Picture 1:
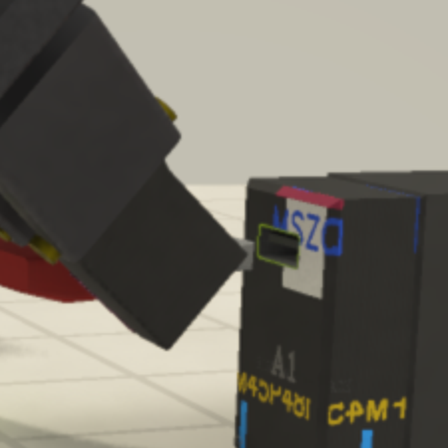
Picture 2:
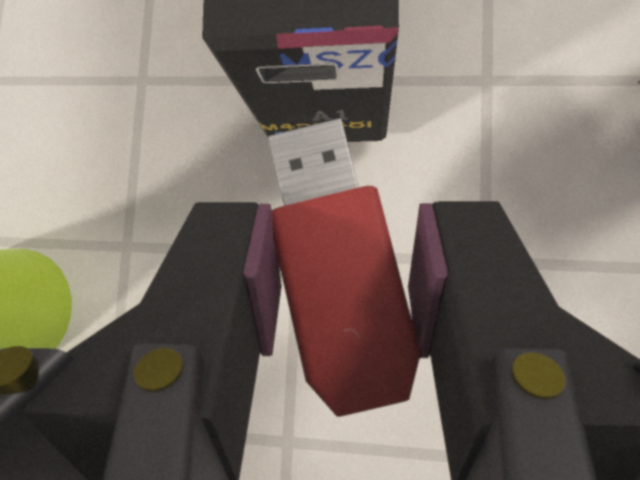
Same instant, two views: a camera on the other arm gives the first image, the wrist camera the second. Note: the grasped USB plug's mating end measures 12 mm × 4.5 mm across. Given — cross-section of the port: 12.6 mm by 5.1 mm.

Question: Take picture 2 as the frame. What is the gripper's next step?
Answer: Swing the grasped USB plug's back end 13.7° to the left and 2.1° further from the camera, pivoting on its tip. Turn it 3.0° anticlockwise, as seen from its back end. Move the grasped USB plug 0.1 cm to the left. Then slide it straight in.
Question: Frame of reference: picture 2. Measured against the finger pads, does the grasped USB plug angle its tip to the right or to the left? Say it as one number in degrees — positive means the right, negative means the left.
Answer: -13.8
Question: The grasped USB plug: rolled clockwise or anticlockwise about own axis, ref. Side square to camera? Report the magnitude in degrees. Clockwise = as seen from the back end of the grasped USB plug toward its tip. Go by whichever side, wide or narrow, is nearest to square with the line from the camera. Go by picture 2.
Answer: 0.0°
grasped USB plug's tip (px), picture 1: (228, 249)
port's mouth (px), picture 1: (278, 246)
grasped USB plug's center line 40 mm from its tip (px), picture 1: (26, 267)
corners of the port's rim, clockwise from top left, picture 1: (260, 225), (299, 236), (297, 268), (258, 256)
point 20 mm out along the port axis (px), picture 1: (168, 250)
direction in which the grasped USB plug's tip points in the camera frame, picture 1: [0.75, -0.13, 0.64]
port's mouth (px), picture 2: (298, 73)
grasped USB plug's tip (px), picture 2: (305, 131)
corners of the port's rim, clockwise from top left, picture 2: (257, 67), (335, 64), (337, 79), (264, 82)
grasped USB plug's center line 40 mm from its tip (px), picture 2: (365, 377)
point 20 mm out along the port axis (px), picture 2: (297, 192)
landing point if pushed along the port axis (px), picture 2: (305, 73)
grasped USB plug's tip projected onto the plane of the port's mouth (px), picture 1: (282, 247)
